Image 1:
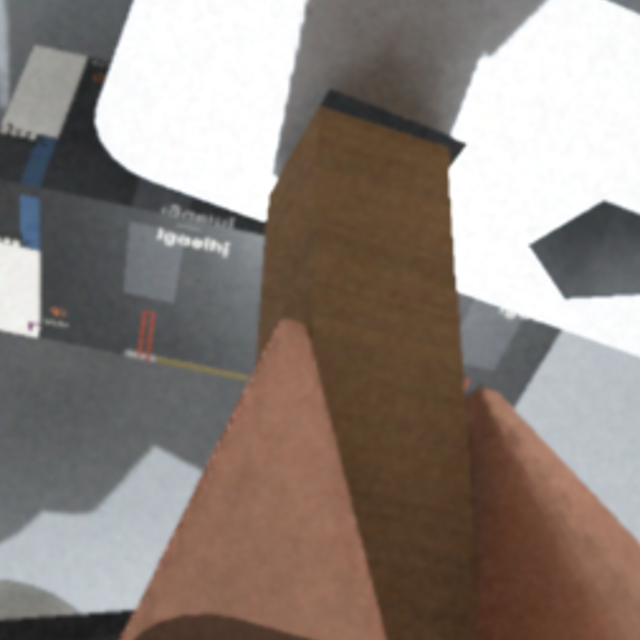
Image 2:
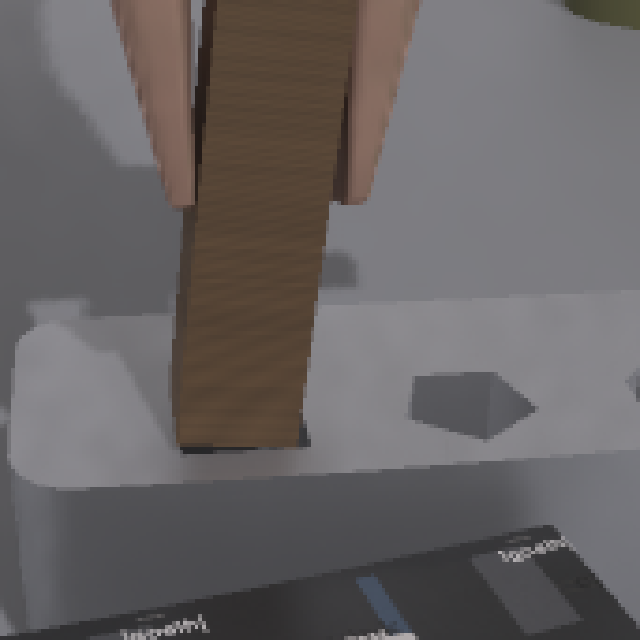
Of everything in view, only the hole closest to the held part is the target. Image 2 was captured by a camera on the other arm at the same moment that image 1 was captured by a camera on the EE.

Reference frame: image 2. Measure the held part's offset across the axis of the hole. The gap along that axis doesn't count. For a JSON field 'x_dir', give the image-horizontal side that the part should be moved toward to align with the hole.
right

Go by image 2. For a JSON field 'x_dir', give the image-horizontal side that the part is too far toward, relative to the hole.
left

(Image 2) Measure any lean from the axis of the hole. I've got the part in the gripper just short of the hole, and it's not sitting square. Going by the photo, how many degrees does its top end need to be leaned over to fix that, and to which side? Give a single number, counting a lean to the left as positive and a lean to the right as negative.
6°

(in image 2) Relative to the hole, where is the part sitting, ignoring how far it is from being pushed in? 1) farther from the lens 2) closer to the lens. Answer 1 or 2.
2

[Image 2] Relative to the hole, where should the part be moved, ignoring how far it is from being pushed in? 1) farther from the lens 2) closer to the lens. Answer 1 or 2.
1
